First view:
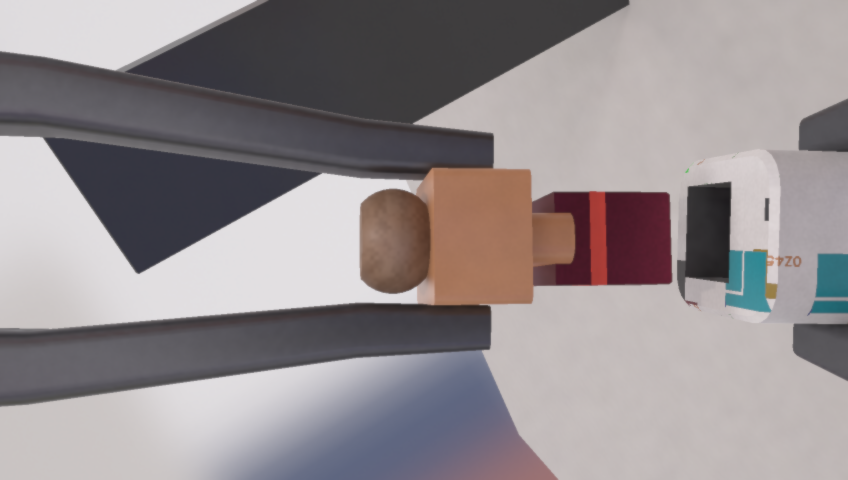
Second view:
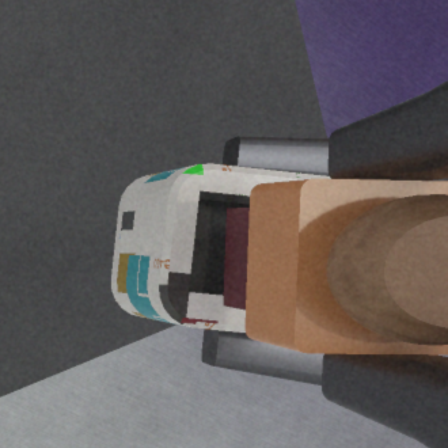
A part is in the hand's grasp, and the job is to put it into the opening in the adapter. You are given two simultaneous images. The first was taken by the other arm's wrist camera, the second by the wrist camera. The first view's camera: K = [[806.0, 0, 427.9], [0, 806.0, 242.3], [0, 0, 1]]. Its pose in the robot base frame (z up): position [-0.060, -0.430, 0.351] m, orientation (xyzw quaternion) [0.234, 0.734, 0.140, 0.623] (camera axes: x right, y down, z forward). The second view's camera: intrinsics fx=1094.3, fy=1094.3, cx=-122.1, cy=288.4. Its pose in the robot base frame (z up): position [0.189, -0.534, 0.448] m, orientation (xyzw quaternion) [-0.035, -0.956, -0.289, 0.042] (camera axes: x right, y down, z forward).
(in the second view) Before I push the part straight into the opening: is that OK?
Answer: Not yet. Turn the part 5° clockwise, as seen from its rear end. Move the part 2 mm up in the image. Then guide it straight in.

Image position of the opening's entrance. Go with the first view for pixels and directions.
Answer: [706, 232]

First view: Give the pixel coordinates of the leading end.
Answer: [654, 241]

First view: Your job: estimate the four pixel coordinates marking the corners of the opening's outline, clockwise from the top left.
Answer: [687, 186], [731, 181], [728, 283], [685, 277]

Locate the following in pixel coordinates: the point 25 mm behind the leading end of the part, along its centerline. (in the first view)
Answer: [538, 241]

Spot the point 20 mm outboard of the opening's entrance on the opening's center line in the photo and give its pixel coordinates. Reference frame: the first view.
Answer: [616, 230]

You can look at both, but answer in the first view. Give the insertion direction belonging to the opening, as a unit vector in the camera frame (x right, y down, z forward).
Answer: [0.99, 0.02, 0.11]

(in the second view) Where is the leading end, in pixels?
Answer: [270, 257]

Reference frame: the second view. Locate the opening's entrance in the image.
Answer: [243, 246]

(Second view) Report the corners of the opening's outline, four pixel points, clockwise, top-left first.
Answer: [199, 190], [298, 201], [287, 302], [188, 292]

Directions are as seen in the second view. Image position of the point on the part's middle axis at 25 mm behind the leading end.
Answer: [332, 262]

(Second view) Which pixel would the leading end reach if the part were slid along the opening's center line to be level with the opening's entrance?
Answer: [245, 257]

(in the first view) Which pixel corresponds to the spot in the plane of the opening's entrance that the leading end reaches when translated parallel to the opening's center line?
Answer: [708, 242]

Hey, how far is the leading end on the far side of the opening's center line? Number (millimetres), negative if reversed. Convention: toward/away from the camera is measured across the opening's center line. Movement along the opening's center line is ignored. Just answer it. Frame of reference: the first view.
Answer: -1

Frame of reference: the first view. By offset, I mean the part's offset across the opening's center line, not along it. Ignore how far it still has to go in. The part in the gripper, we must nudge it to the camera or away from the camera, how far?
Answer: Away from the camera, 1 mm.
